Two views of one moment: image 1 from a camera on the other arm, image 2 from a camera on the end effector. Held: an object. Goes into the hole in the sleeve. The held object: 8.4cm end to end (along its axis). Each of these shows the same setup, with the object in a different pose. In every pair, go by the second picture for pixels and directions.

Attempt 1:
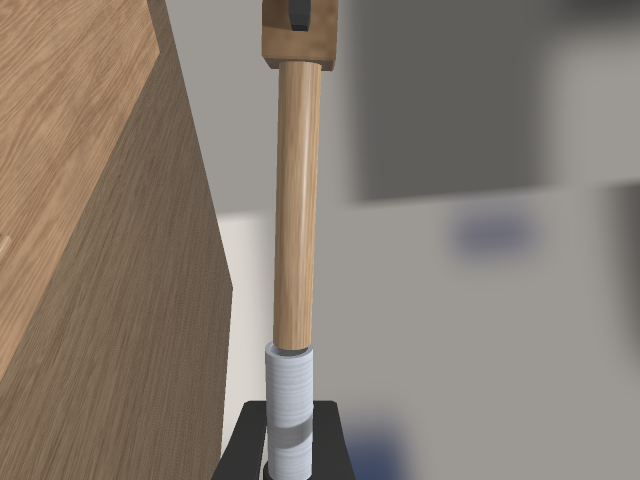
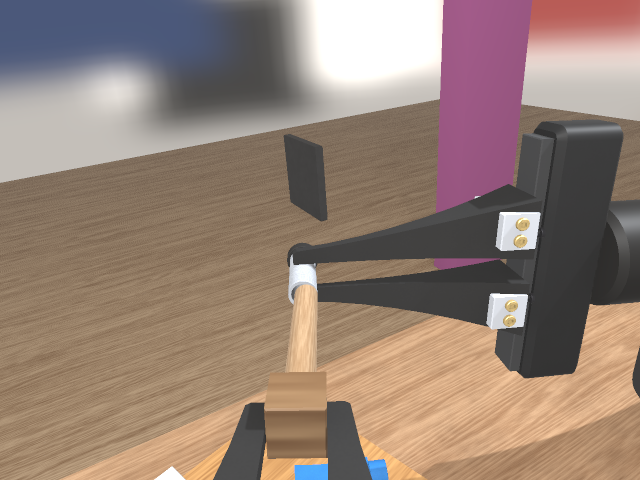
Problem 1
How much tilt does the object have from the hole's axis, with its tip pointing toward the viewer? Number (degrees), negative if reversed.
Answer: -2
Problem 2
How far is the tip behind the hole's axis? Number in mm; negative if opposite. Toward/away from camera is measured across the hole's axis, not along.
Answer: -1

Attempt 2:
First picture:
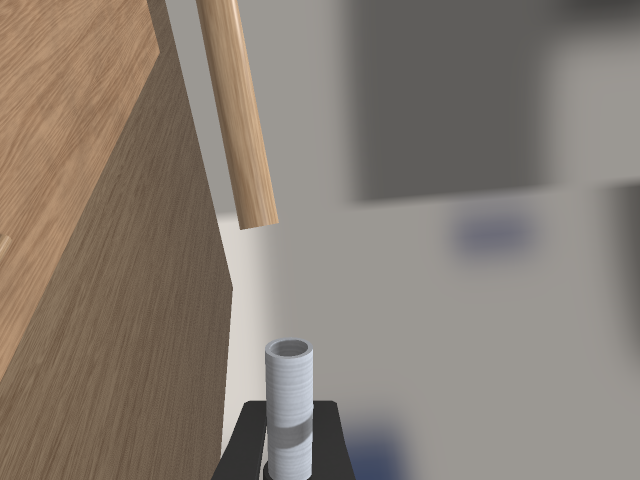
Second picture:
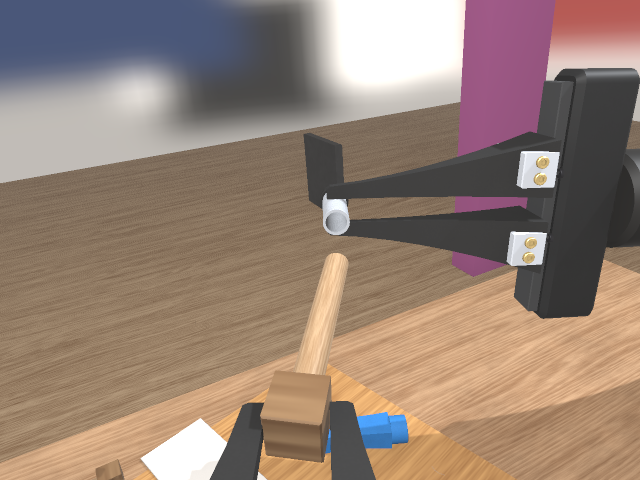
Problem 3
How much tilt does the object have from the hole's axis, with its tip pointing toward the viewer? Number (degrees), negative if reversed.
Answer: 10
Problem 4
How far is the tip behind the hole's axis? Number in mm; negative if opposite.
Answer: 7

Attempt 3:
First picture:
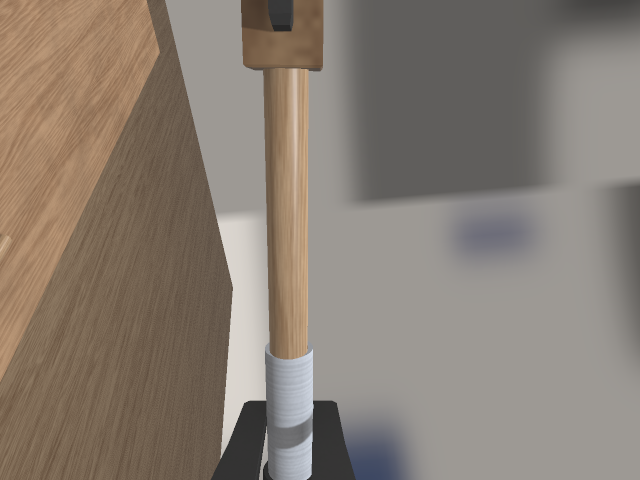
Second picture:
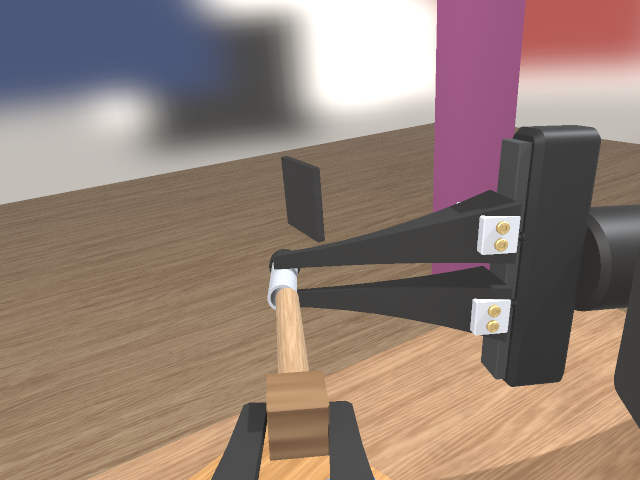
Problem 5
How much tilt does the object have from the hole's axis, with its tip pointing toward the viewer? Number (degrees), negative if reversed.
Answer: -1
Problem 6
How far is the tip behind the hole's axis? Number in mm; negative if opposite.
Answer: 0

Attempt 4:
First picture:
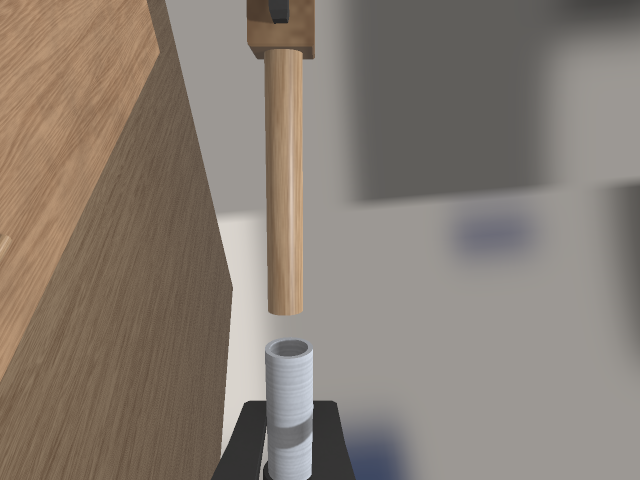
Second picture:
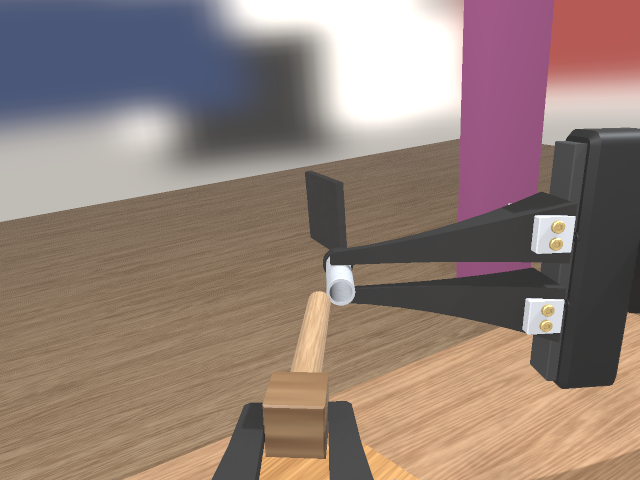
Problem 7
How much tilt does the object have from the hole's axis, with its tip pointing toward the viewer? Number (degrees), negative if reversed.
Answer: 0
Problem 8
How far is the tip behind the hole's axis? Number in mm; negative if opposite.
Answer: 1

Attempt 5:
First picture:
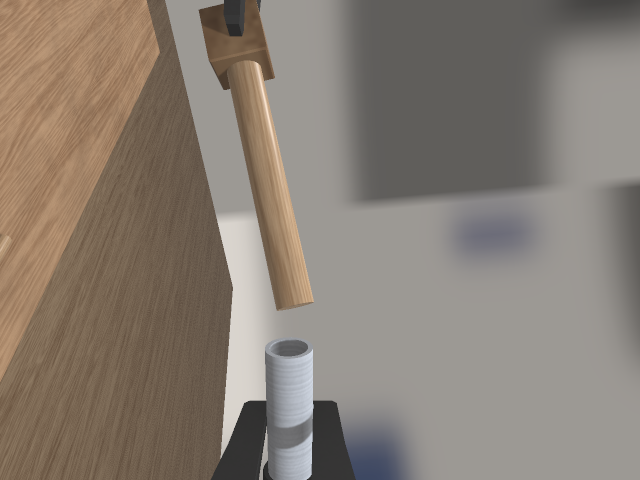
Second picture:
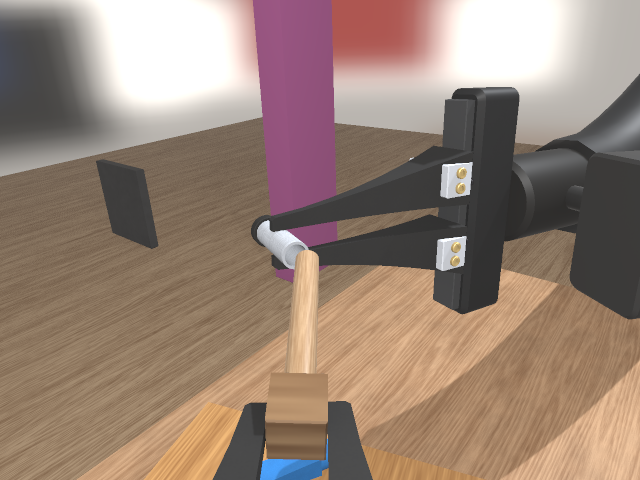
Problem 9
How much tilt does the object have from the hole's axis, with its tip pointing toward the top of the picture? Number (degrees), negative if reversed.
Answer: 13
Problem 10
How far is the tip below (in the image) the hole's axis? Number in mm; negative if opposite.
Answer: -2
